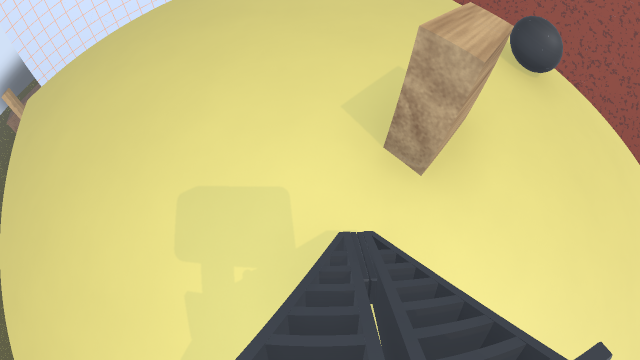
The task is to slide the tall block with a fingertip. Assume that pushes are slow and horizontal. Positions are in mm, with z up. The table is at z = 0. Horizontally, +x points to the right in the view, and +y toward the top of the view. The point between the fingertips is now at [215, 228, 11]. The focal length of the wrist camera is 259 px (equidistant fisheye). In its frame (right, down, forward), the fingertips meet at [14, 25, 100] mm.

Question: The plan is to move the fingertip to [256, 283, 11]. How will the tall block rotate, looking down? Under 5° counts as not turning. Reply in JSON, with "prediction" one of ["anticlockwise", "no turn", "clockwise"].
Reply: {"prediction": "no turn"}

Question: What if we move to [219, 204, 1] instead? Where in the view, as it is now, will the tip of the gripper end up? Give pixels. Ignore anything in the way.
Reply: [365, 302]

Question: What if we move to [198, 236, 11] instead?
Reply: [315, 224]

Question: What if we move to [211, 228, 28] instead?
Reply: [351, 230]

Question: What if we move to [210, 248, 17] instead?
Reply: [344, 189]
